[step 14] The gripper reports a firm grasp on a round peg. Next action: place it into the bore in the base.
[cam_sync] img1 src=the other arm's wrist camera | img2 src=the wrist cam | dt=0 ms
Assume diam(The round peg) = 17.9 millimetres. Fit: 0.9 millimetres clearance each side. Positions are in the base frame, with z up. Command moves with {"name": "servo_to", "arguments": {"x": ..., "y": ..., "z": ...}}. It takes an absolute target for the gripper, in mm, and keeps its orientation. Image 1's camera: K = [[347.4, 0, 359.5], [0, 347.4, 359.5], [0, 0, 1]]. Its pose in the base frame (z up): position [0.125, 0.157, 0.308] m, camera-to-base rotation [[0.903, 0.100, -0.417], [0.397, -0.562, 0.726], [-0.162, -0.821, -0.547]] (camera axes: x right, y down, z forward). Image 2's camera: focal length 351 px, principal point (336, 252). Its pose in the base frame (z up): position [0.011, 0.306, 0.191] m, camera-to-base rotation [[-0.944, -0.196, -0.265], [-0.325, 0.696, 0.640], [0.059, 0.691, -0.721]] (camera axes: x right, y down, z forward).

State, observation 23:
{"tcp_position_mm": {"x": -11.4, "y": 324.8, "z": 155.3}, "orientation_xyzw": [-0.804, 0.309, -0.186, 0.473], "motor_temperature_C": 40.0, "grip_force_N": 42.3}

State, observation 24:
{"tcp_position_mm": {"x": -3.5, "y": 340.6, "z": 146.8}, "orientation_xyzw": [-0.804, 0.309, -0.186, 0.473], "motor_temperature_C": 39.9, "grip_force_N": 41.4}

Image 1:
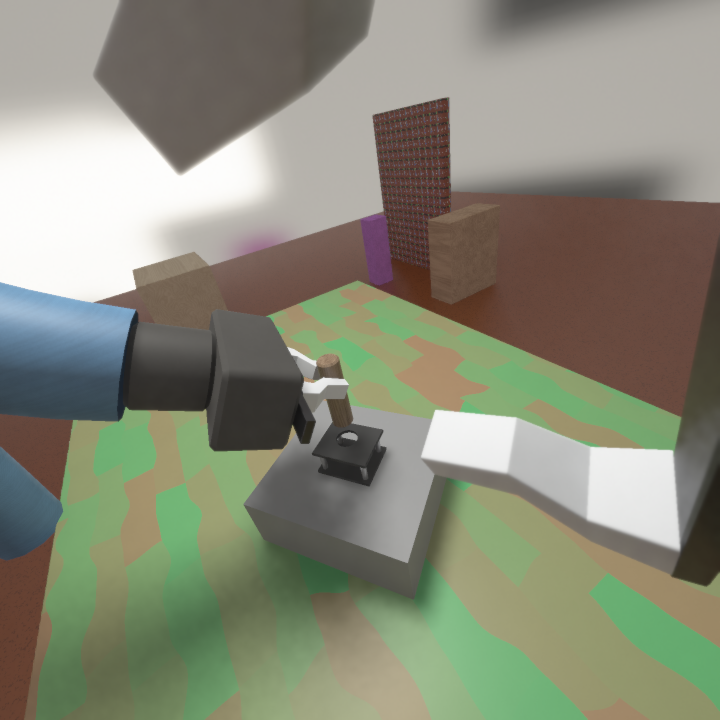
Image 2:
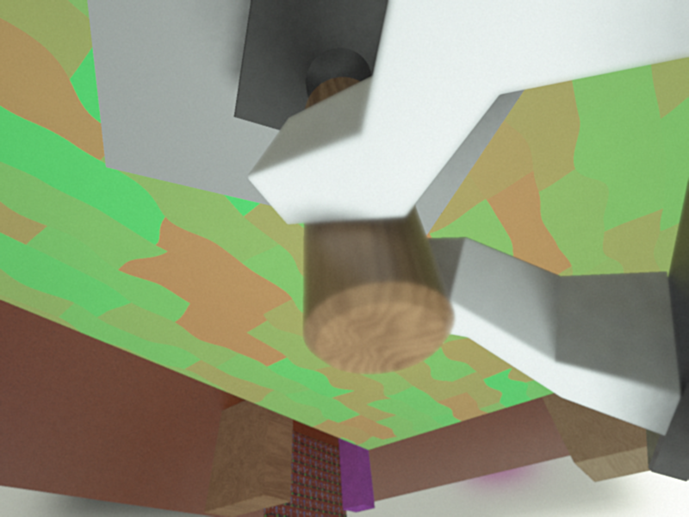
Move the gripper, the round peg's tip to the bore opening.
{"name": "servo_to", "arguments": {"x": -4.5, "y": 340.7, "z": 125.6}}
